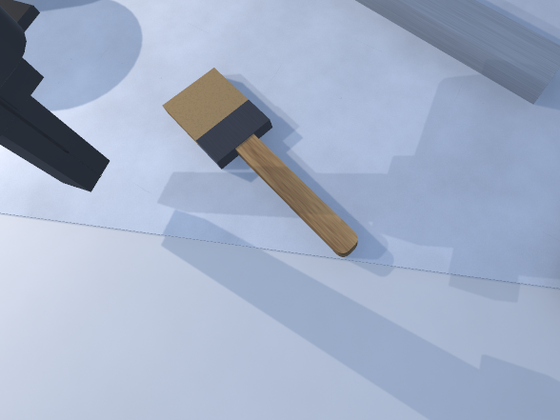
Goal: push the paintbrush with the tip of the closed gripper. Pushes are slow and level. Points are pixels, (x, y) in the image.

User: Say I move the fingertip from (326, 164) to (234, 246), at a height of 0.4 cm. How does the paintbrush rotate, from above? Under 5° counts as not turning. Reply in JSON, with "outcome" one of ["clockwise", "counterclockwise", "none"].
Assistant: {"outcome": "clockwise"}
